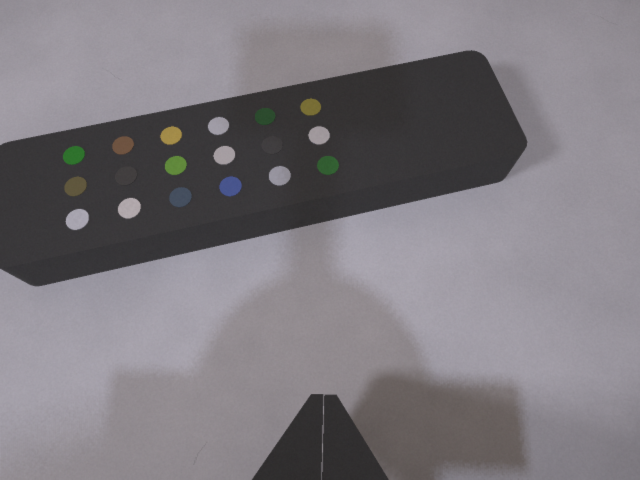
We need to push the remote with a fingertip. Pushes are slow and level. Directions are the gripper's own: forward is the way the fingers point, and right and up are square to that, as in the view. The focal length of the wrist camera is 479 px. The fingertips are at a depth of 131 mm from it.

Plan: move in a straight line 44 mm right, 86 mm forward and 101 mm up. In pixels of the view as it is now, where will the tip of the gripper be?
(447, 49)

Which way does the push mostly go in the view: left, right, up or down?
up

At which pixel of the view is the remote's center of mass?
(263, 162)

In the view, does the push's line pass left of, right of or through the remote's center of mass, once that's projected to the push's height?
Right of it

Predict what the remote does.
It slides, and turns counterclockwise by about 30° (seen from above).
